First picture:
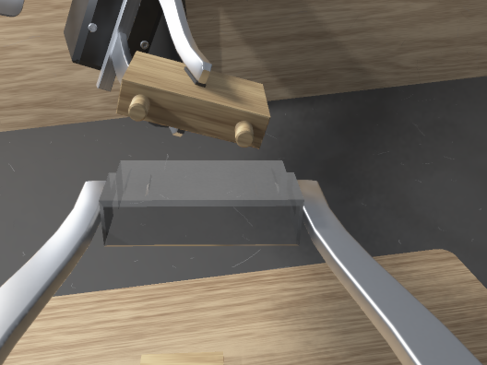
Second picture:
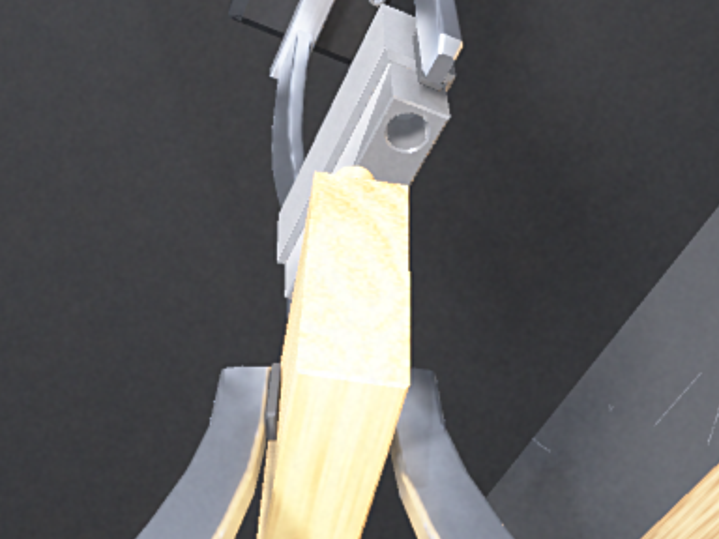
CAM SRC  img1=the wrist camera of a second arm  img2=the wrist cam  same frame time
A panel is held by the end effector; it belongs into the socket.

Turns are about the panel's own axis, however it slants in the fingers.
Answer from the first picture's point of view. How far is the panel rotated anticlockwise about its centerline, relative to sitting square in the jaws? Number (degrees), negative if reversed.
+9
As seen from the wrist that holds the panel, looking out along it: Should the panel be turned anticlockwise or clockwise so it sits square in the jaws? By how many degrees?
anticlockwise, 9°
